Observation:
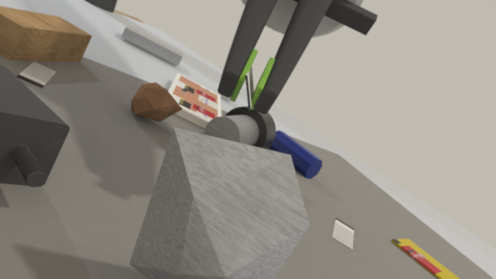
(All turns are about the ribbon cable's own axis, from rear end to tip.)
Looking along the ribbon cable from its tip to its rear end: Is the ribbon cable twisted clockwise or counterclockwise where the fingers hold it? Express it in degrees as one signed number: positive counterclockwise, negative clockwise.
30
